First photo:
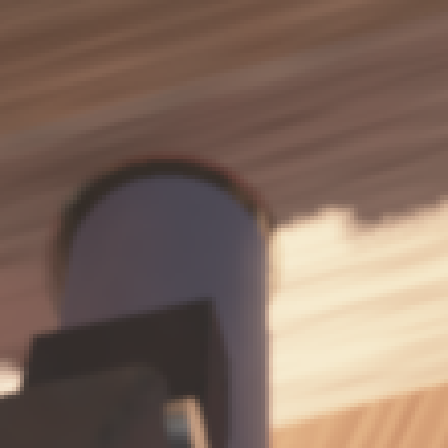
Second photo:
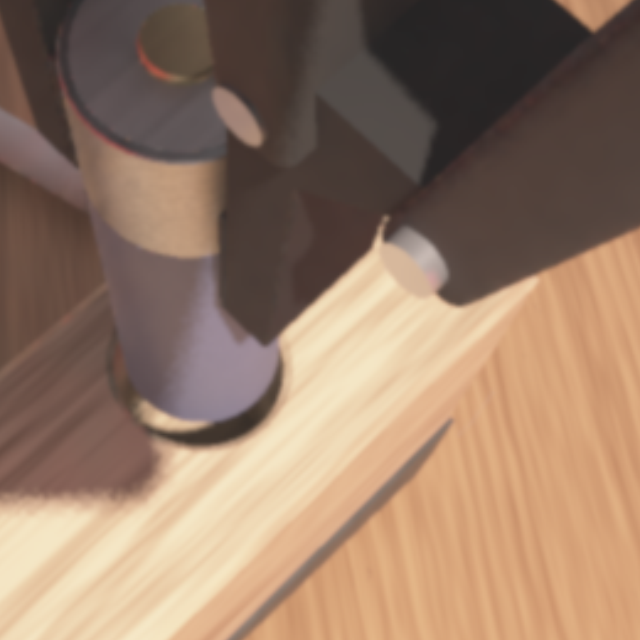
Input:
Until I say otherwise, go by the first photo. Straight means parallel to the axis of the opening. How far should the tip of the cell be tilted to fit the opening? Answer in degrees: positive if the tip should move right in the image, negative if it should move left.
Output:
-6°
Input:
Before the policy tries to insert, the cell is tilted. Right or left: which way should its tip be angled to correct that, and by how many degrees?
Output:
Left, 6 degrees
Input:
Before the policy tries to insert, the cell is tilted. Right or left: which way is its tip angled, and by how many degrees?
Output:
Right, 6 degrees
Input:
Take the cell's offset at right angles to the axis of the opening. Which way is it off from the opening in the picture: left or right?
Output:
Right
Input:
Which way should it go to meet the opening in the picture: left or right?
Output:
Left
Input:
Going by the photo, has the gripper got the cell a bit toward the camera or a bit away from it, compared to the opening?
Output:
A bit toward the camera, 0.8 mm.
